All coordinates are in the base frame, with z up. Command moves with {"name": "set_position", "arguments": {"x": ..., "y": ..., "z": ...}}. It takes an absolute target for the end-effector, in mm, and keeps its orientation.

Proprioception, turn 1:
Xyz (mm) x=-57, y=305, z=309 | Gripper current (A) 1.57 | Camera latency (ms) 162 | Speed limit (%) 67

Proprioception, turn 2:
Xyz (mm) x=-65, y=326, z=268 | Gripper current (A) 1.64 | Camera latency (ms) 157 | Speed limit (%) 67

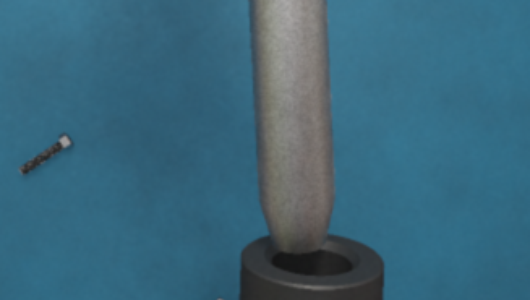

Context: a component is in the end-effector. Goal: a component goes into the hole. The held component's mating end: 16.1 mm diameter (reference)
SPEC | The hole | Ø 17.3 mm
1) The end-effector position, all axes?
x=-65, y=326, z=268
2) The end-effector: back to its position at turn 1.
{"name": "set_position", "arguments": {"x": -57, "y": 305, "z": 309}}
